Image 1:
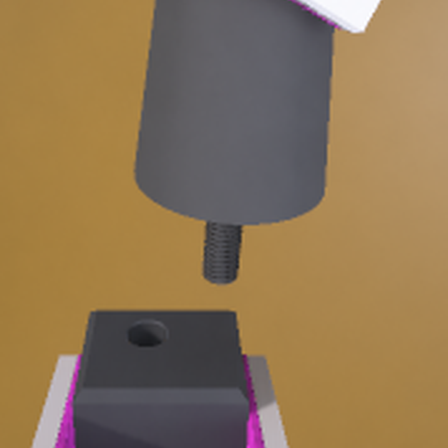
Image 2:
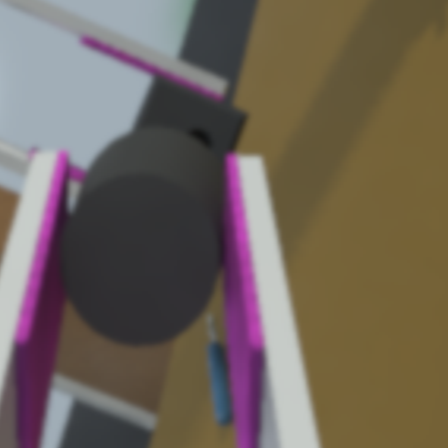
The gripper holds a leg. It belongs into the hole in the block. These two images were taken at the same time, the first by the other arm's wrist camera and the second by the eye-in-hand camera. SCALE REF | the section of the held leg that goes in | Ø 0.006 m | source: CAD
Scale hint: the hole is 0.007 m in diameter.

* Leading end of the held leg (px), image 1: [219, 274]
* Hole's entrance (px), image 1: [147, 333]
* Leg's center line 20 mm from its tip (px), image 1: [229, 164]
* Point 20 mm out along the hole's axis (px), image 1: [145, 233]
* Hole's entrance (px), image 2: [198, 145]
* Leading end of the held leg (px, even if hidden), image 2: [159, 196]
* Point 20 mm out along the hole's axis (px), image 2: [204, 149]
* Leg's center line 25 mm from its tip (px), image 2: [153, 214]
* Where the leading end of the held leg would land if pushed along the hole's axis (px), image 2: [158, 190]
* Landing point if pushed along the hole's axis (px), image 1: [217, 349]

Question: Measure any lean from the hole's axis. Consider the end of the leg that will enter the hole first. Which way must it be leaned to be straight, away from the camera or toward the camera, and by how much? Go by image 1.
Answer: Toward the camera, 2°

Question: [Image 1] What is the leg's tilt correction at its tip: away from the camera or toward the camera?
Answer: The tip needs 2° toward the camera.

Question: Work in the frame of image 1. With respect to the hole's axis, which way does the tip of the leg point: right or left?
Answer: Left

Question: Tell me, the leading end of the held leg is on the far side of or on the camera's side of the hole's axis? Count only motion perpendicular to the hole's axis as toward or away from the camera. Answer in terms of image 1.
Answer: Camera's side

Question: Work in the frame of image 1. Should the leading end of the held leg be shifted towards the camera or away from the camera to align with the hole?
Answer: Away

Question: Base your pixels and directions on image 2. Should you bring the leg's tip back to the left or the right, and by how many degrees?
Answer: The left, 3°

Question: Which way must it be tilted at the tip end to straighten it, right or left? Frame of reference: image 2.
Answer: left
